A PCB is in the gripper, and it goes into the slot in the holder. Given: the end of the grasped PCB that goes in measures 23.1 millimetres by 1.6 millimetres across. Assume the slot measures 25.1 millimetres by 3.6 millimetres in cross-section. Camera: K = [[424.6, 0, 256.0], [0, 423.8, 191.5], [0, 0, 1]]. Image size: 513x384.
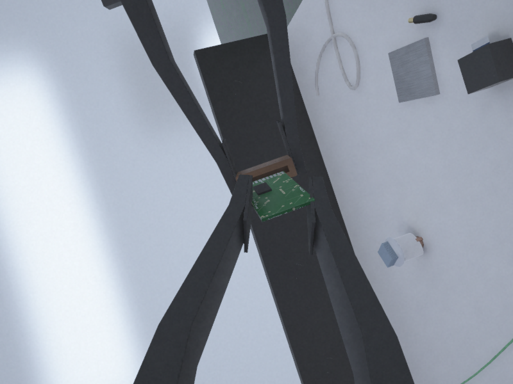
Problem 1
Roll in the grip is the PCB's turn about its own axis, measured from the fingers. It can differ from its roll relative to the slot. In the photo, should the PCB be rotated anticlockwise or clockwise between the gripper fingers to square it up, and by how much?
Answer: It should be rotated 17° clockwise between the fingers.

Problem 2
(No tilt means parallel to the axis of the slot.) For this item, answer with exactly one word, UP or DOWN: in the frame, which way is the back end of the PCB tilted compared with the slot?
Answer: DOWN

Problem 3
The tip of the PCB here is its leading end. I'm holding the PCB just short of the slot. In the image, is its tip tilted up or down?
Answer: Up

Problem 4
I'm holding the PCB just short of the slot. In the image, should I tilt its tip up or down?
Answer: Down

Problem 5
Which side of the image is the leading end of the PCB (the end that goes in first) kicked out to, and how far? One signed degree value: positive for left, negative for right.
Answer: 12°

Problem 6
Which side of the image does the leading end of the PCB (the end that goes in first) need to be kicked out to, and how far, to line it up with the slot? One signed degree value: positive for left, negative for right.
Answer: -12°

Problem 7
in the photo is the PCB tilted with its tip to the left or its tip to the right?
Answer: left

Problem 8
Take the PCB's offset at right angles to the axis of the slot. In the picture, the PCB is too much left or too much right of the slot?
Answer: Too much left

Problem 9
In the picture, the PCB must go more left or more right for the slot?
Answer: More right

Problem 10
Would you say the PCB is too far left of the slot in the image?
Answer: Yes
